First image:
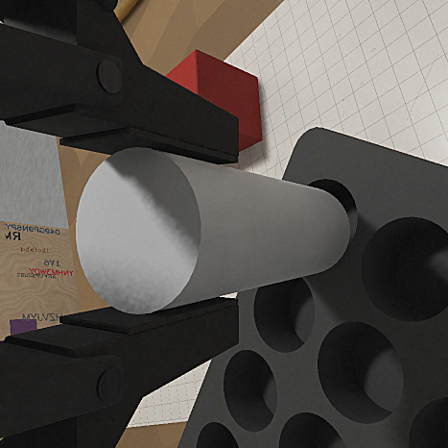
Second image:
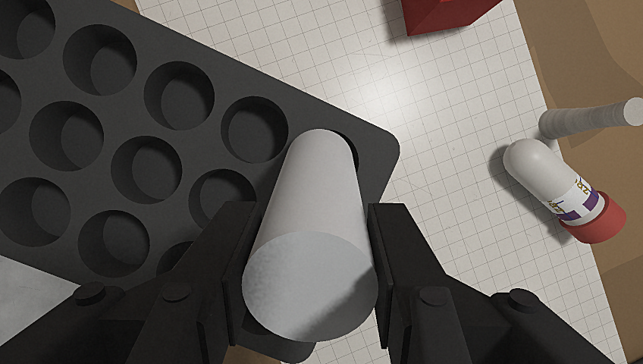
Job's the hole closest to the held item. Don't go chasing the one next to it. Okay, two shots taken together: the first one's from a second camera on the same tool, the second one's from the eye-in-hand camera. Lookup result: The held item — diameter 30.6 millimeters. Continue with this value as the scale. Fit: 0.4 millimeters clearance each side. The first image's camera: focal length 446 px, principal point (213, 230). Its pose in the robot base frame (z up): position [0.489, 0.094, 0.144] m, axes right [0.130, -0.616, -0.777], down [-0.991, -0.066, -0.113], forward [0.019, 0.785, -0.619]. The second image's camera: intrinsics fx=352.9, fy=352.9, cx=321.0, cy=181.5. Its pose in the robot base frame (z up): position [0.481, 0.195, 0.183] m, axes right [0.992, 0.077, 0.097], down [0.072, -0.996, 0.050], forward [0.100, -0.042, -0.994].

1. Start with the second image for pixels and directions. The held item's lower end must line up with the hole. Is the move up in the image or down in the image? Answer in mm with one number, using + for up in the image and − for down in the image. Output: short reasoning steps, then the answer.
Tip at (319, 161), hole at (326, 162)
Gap along the axis ≈ 6.5 mm
Pushed straight in, it lands at (318, 161)
Its miss has a component of 0.6 px up in the image
Scale that way ≈ 2.09 px/mm
Offset = 0.6 / 2.09 = 0.3 mm
=> -0.3

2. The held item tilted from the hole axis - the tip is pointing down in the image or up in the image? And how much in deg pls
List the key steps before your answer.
Tip at (319, 161)
50 mm back along its center line: (315, 210)
If it were straight, that would be at (333, 160)
The difference has a component of 50.6 px down in the image
At about 3.08 px/mm, that's 50.6 / 3.08 = 16.4 mm
Its back end leans asin(16.4 / 50) = 19° that way, so its tip points up in the image
=> Up, 19°
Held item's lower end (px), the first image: (306, 230)
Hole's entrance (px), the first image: (319, 221)
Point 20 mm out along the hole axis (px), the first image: (282, 214)
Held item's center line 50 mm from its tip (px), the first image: (237, 230)
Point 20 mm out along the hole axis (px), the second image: (331, 162)
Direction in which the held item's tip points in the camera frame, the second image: [0.02, -0.37, 0.93]
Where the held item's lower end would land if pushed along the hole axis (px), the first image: (318, 232)
